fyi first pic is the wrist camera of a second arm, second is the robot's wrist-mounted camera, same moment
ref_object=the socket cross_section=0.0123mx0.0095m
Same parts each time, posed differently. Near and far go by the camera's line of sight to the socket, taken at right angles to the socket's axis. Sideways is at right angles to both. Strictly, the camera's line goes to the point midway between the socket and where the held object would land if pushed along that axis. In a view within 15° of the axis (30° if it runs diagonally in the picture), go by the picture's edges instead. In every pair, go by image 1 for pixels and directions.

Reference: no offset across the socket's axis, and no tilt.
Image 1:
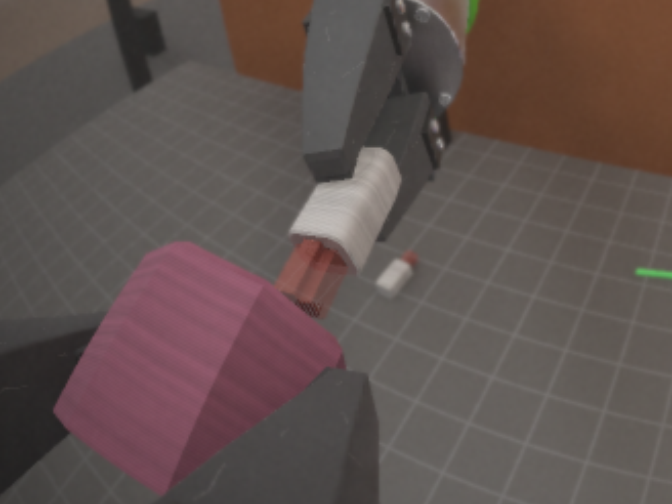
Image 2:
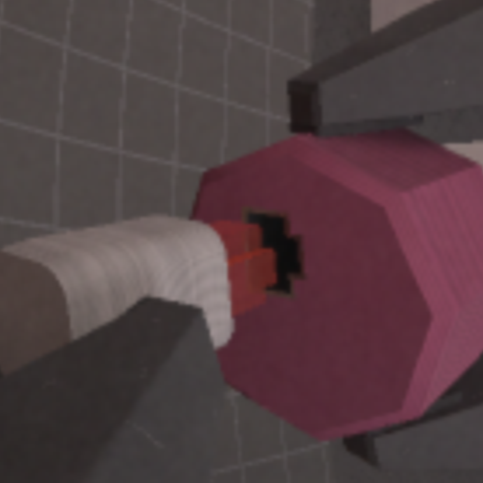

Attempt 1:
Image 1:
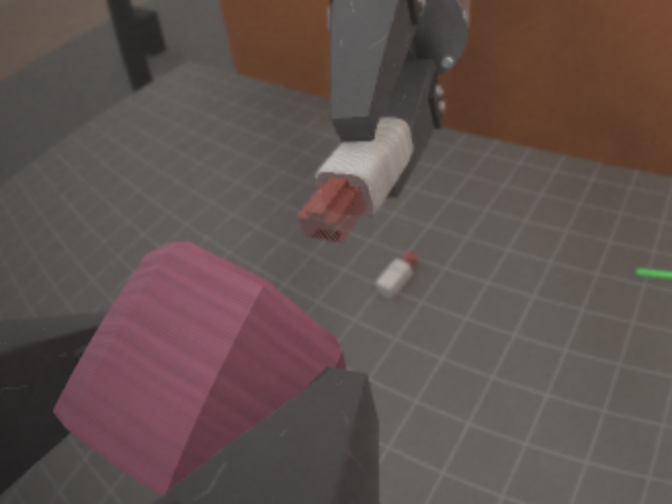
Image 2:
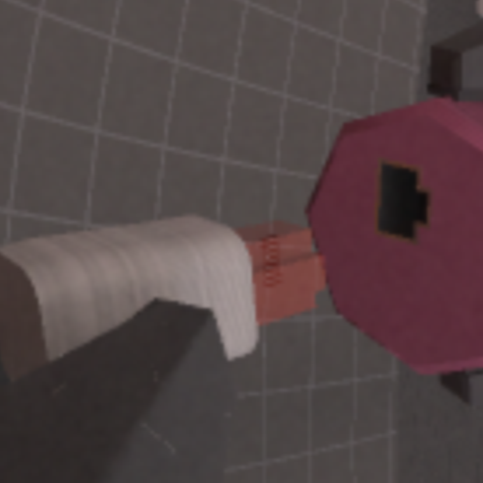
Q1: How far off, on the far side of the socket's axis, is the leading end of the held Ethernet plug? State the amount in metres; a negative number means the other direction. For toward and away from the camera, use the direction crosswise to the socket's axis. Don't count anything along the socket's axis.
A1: 0.0033
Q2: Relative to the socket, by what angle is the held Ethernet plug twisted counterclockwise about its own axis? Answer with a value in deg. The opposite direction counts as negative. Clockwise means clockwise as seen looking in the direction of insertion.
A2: 4
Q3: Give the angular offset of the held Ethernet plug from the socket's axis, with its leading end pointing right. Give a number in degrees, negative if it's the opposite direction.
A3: -4
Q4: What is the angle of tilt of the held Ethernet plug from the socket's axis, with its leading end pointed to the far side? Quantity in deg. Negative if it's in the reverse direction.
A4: -8
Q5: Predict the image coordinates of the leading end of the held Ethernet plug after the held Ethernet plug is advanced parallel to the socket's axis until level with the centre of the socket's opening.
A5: [267, 329]

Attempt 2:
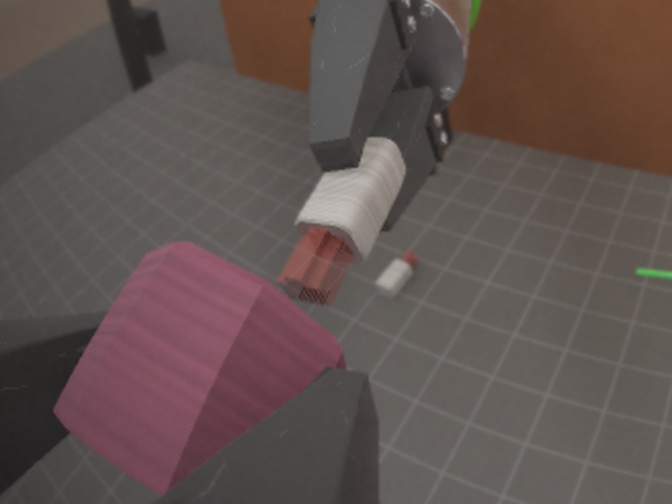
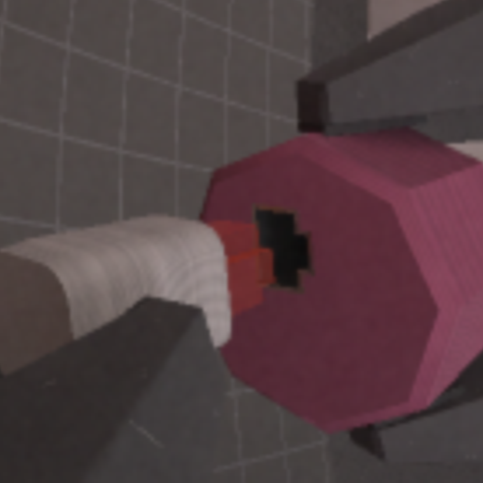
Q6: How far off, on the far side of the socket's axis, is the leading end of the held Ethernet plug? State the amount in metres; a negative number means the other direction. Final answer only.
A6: -0.0001
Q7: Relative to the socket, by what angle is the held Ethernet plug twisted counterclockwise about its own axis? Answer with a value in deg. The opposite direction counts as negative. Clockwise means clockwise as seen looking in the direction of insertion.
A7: 0
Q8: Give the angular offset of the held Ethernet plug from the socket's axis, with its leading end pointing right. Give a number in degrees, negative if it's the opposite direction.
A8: 0
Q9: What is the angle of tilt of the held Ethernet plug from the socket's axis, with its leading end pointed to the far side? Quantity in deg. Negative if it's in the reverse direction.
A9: 0
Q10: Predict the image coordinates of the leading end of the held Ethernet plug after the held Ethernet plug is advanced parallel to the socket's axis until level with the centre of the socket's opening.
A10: [284, 334]
